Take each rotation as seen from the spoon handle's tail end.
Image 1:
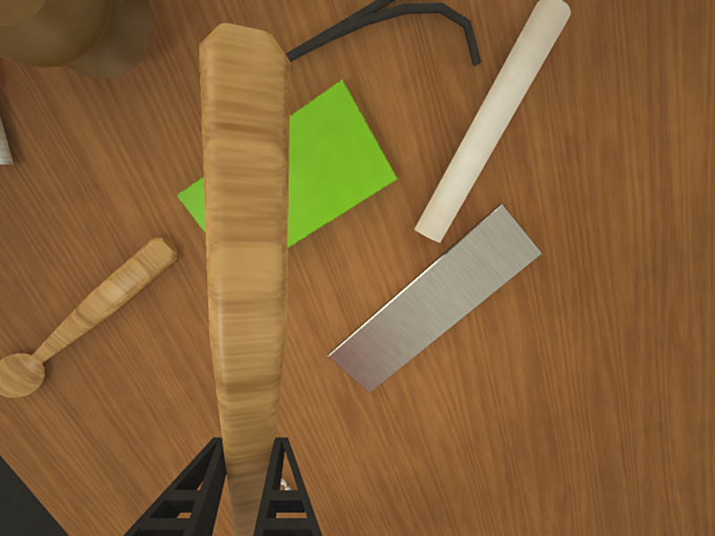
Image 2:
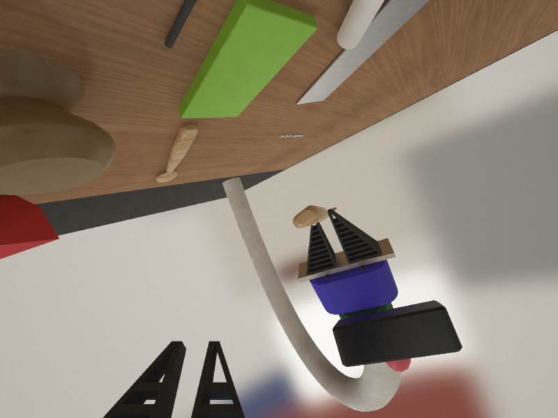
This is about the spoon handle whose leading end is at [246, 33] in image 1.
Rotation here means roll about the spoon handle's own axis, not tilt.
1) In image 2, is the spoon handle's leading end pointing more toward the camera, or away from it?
toward
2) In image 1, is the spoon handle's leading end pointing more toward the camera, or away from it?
away
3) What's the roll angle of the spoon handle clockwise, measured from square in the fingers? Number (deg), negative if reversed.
18
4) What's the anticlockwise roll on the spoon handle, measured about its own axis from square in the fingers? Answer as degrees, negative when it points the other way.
-18
